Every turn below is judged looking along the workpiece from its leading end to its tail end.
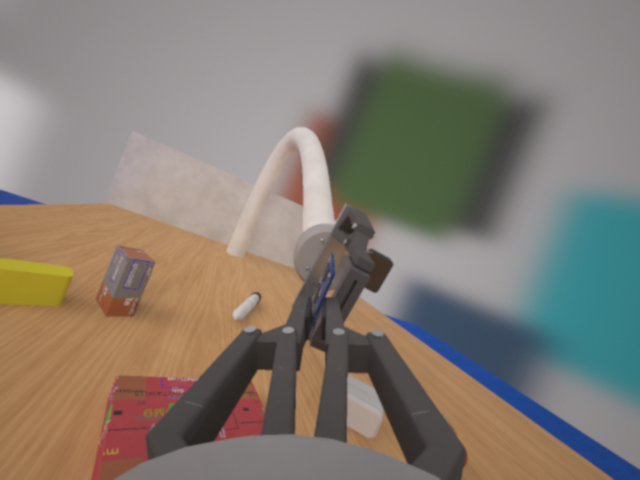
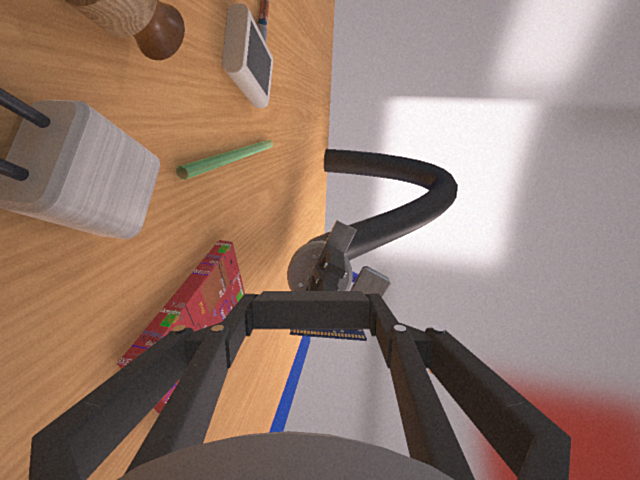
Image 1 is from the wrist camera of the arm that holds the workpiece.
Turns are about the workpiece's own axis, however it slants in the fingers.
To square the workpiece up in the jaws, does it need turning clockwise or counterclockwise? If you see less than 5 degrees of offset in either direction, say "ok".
Clockwise
